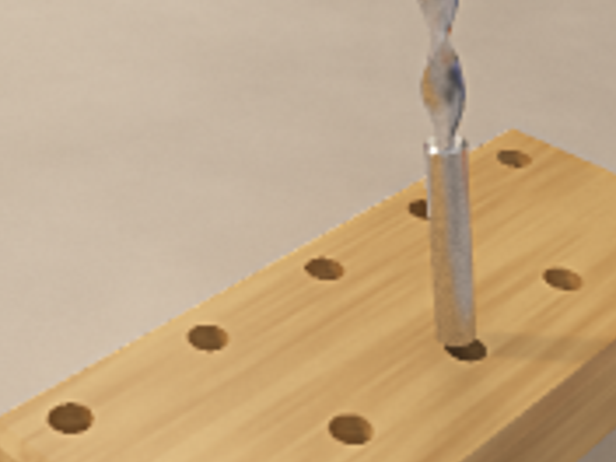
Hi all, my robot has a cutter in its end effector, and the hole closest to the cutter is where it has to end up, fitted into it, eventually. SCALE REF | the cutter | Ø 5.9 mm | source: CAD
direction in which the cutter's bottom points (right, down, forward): [0.14, 0.87, 0.47]

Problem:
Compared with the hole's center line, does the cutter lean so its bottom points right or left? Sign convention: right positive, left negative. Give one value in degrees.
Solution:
12
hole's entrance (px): (465, 348)
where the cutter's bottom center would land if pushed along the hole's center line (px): (455, 342)
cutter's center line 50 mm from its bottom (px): (438, 20)
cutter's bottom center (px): (456, 338)
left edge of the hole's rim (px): (444, 343)

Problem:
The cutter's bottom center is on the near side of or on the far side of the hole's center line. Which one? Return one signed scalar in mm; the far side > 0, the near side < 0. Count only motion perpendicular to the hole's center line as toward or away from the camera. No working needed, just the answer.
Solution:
1.0

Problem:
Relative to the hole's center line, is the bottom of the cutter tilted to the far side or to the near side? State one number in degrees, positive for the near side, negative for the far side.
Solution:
1
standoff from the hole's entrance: 0.6 mm
